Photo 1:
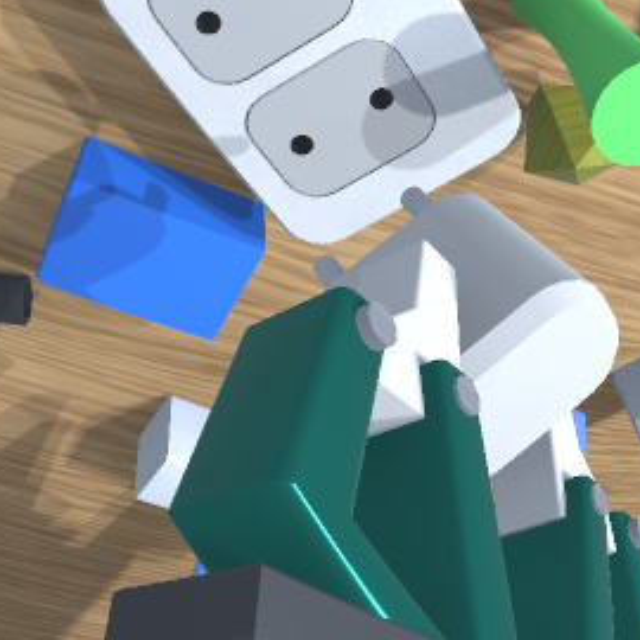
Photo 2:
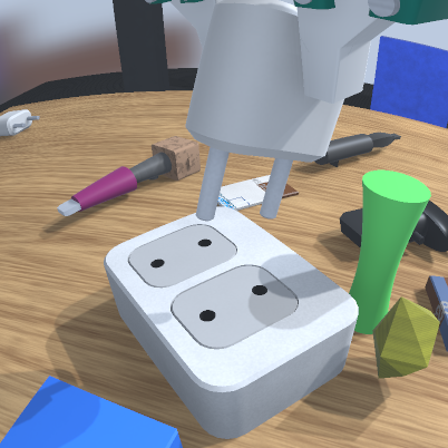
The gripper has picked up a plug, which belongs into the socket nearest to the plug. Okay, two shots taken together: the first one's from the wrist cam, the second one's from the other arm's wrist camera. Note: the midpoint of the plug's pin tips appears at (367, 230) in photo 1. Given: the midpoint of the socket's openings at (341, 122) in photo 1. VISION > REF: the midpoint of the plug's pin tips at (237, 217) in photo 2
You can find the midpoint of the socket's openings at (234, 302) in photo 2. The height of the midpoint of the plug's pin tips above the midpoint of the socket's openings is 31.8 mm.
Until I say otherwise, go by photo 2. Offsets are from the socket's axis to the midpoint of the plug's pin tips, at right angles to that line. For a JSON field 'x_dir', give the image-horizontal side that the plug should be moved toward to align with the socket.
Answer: left
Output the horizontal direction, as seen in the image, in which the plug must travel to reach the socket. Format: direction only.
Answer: left
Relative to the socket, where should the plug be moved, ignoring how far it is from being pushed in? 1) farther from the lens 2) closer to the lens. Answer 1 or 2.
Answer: 1
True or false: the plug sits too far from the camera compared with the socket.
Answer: False
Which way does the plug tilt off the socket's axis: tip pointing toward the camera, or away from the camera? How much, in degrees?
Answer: toward, 11°
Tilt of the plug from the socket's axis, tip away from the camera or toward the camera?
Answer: toward
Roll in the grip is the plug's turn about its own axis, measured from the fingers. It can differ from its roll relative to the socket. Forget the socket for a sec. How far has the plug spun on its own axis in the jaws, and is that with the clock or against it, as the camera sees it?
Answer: 8 degrees with the clock
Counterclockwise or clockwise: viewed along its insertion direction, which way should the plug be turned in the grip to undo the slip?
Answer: It should be turned counterclockwise in the grip.
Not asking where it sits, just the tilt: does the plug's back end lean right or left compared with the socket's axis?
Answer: right
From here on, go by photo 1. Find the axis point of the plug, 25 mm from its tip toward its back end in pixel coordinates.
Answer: (430, 301)
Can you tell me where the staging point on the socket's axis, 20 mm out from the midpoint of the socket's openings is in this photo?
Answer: (351, 178)
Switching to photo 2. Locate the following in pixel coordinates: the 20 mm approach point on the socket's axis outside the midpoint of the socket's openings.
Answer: (231, 248)
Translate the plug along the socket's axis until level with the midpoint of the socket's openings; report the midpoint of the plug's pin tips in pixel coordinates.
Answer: (240, 309)
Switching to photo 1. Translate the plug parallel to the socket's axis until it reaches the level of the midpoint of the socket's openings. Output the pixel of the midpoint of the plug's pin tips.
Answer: (349, 135)
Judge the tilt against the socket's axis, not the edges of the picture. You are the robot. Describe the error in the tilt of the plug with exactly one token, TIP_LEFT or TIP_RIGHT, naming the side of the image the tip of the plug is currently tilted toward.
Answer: TIP_LEFT
